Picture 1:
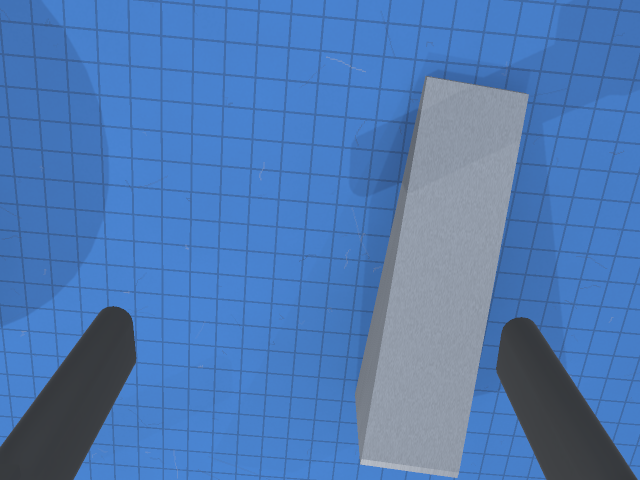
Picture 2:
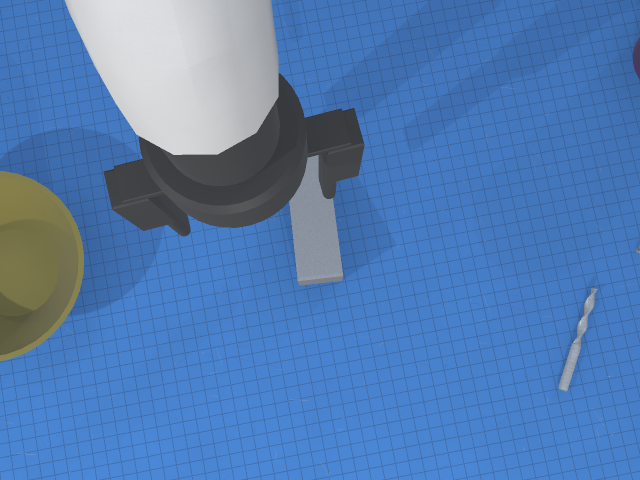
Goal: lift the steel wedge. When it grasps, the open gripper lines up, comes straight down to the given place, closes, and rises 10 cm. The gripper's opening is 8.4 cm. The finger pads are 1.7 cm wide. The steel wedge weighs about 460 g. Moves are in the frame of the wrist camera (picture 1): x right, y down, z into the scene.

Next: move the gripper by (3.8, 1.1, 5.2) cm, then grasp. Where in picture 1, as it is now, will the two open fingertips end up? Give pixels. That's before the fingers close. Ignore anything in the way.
(304, 346) and (570, 353)

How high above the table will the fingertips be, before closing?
0.9 cm

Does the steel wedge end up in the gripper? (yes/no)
yes

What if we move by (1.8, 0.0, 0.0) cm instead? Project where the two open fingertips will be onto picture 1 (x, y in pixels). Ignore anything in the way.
(213, 339) and (576, 348)

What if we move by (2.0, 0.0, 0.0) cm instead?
(223, 339) and (586, 348)

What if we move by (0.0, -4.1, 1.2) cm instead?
(149, 168) and (484, 177)
